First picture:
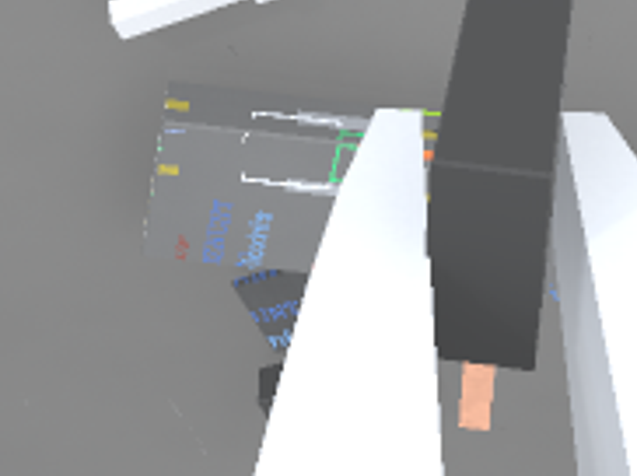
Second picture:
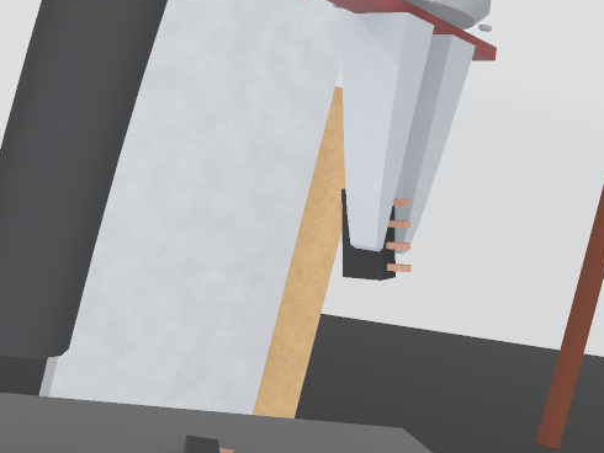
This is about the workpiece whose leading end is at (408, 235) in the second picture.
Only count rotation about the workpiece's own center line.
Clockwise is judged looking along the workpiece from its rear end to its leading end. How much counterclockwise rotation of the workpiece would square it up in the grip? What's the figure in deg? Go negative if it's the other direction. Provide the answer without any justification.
10

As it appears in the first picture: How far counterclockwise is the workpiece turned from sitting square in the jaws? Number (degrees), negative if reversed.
-10

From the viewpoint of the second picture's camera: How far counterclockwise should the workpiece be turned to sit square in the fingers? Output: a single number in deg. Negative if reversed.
-10

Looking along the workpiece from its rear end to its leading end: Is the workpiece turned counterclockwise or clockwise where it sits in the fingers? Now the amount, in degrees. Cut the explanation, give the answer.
10° clockwise

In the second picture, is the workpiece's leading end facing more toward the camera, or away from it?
toward
